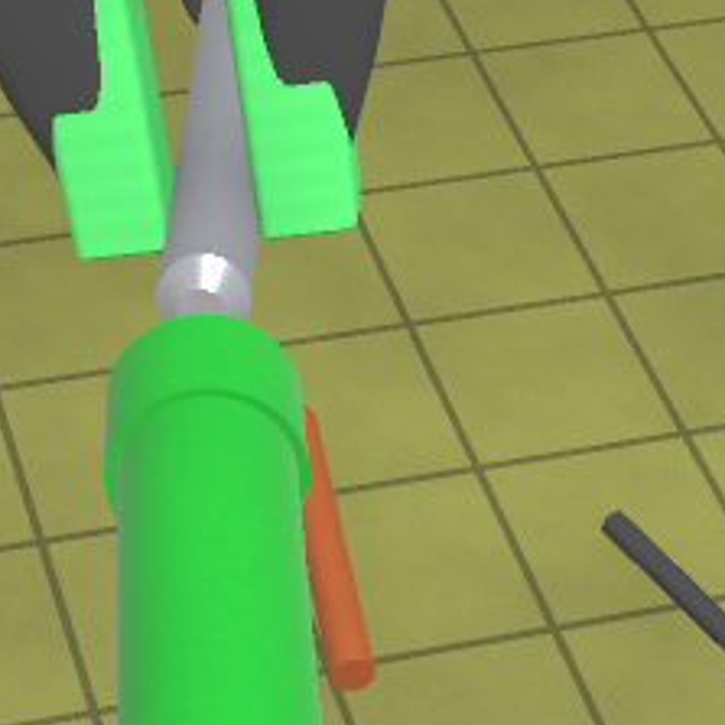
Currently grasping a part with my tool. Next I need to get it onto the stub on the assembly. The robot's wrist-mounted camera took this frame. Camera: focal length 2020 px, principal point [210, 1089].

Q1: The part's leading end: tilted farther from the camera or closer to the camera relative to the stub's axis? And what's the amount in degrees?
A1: Farther, 2°
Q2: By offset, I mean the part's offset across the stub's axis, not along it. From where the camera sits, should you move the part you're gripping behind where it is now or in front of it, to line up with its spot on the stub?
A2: In front
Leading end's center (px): [203, 402]
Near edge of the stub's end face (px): [204, 289]
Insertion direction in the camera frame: [0.07, -0.80, 0.60]
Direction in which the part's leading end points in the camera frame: [-0.03, -0.78, 0.62]
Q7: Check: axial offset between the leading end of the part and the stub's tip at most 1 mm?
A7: No
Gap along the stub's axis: 9.3 mm
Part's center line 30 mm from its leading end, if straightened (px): [165, 696]
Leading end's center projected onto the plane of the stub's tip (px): [213, 325]
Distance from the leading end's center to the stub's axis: 1.3 mm
